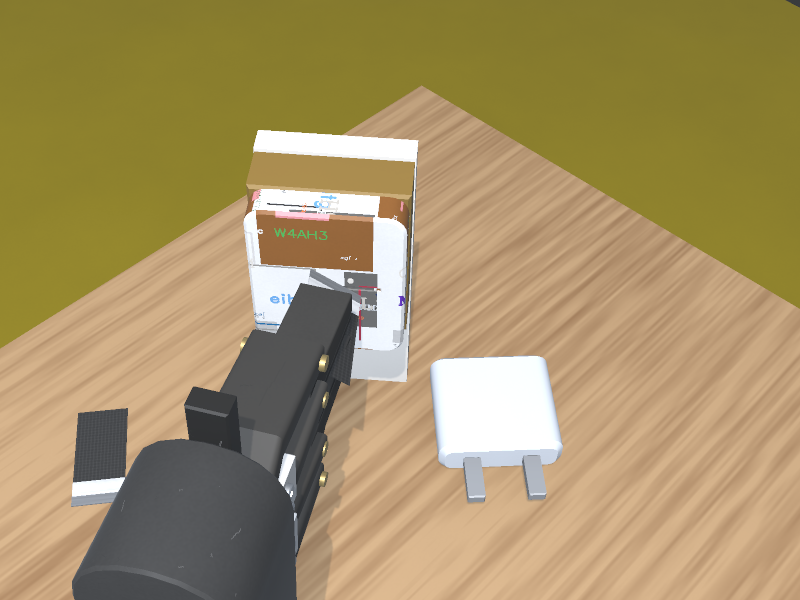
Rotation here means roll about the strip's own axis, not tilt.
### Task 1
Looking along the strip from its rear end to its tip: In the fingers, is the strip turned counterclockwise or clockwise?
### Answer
clockwise
